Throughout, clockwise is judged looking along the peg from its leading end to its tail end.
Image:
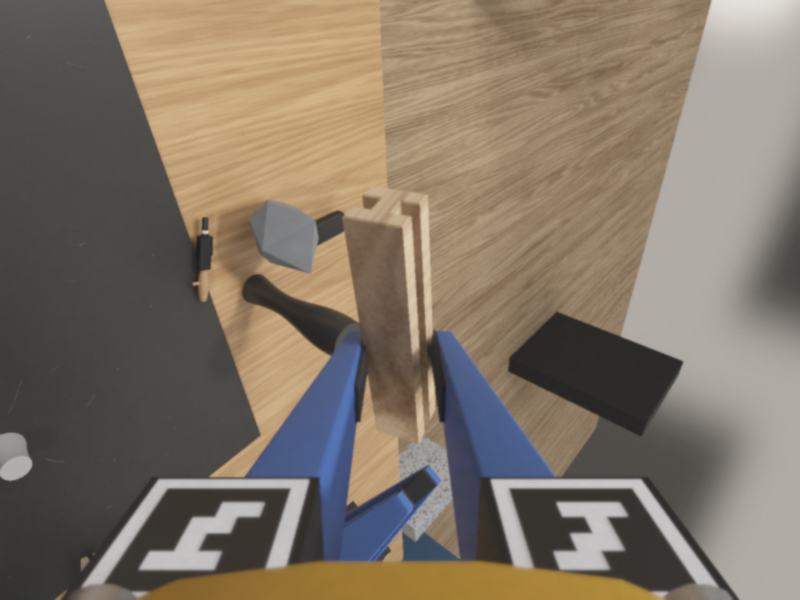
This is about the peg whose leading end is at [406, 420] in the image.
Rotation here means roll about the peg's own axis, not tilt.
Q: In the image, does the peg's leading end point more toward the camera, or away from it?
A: Away
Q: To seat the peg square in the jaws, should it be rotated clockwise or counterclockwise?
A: Clockwise
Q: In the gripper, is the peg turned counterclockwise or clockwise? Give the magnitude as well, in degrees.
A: Counterclockwise, 23°
